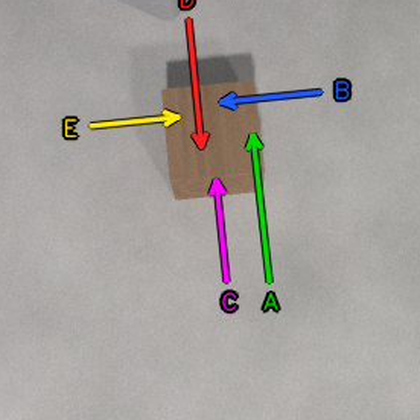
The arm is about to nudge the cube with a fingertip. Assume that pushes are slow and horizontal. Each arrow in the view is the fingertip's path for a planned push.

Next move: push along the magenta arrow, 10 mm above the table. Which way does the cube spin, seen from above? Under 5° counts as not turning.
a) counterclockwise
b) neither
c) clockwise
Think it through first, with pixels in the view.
The push goes from [226, 280] to [216, 180].
In the view, it goes mostly up.
The center of mass is at [213, 142]. Projected to the push's height, it's at [214, 147].
The push's line passes through the center of mass.
Pushing up, through the center of mass, slides it with almost no turn.
Answer: b
